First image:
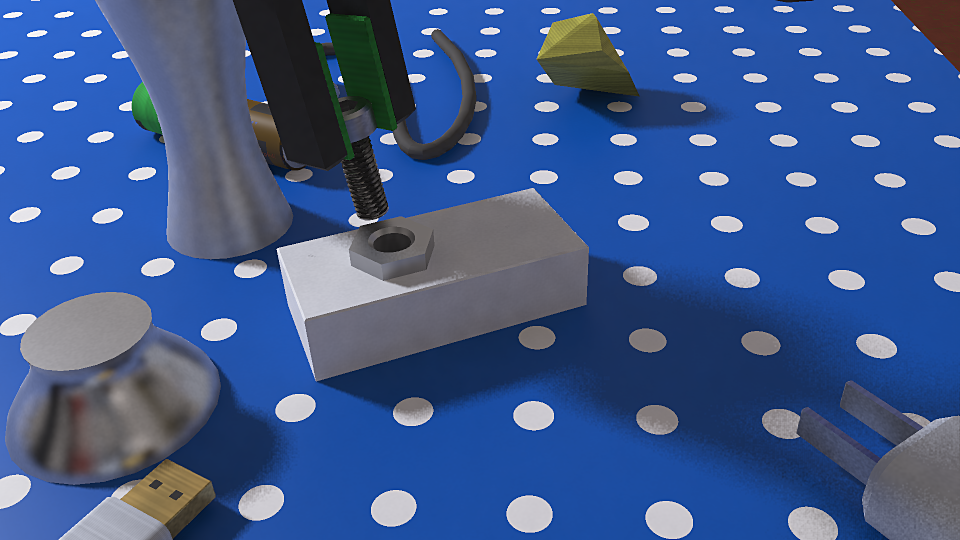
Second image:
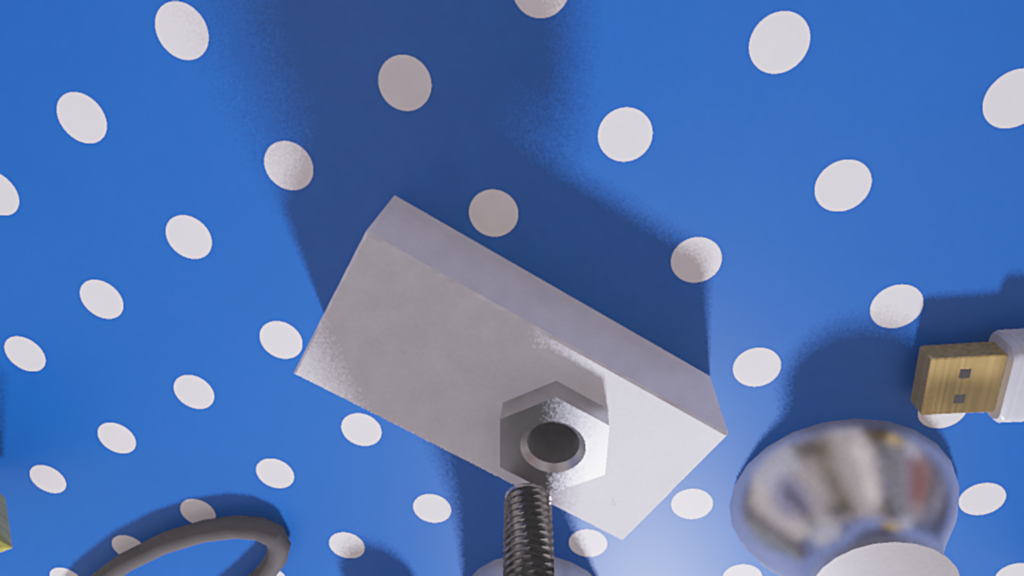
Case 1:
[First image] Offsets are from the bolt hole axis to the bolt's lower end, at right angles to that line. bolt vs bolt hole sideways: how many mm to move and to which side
3.5 mm, right
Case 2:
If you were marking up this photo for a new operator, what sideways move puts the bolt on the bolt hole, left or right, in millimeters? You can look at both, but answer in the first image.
Right, 3.5 mm
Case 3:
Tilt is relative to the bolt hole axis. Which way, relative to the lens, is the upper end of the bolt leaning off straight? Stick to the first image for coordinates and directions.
Away from the lens
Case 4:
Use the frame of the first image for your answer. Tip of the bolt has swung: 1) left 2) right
2
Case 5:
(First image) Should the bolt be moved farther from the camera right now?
No
